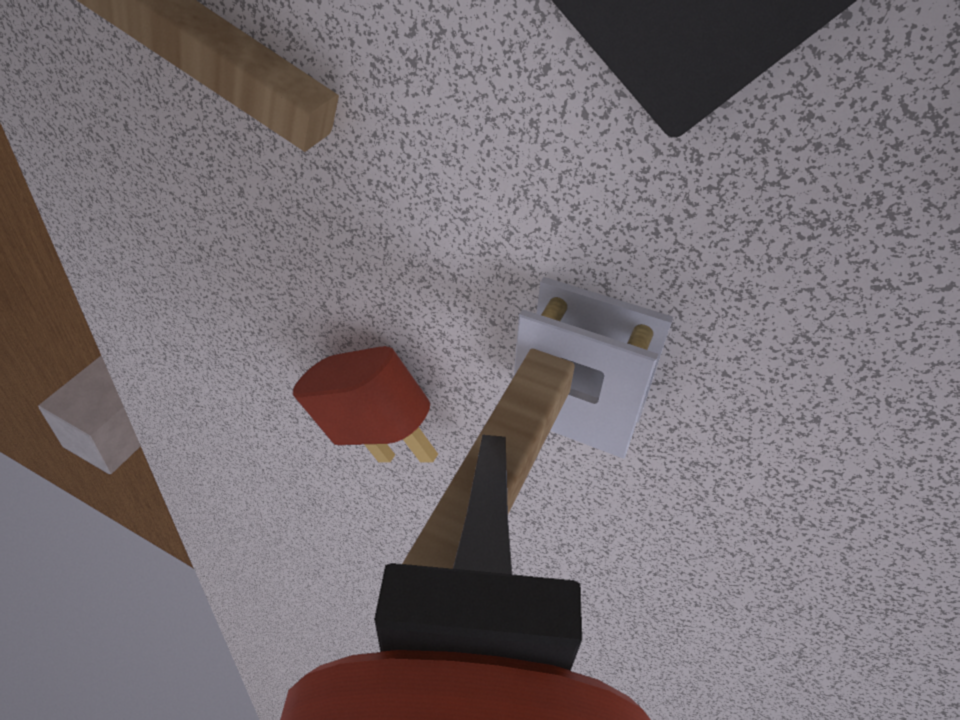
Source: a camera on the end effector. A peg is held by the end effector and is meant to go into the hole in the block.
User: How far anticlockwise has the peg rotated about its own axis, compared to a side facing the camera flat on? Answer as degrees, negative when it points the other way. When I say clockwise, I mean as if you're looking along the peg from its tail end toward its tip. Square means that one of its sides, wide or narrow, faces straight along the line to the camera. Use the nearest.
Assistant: 14
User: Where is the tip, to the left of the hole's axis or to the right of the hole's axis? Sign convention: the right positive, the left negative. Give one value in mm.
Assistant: -7
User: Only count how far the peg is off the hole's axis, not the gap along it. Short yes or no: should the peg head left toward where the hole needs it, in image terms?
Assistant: No
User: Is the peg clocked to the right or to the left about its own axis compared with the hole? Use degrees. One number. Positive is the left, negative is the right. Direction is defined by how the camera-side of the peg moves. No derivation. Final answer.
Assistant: 0
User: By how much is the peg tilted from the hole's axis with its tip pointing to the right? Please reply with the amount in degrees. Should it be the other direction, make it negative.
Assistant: 0
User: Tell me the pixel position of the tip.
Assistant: (549, 371)
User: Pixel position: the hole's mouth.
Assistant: (577, 381)
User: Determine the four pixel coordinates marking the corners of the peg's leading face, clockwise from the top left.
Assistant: (529, 347), (575, 362), (569, 394), (526, 379)
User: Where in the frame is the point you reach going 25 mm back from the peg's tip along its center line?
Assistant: (509, 445)
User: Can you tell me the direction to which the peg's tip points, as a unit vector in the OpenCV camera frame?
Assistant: [0.43, -0.65, 0.63]
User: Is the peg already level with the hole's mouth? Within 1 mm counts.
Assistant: Yes
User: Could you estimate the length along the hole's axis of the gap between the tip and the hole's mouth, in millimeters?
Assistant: 0 mm
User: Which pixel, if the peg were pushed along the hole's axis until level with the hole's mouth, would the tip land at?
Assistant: (550, 370)
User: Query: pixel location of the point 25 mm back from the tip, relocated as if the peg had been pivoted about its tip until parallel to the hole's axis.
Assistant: (509, 444)
